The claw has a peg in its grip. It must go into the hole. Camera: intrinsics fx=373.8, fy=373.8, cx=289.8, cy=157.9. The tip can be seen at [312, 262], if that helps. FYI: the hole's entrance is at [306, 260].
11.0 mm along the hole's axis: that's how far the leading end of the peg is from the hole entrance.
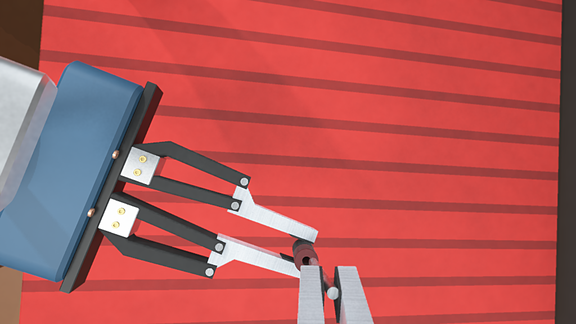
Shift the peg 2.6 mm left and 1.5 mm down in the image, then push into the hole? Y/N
No. Swing the peg's back end 3° left, pivoting on its tip. Then make that move, and slide it straight in.
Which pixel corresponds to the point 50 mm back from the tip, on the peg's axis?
[329, 288]
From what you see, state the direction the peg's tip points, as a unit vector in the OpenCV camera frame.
[-0.07, 0.08, 0.99]
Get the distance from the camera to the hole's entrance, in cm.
21.0 cm
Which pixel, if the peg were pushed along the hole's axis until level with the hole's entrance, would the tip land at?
[311, 258]
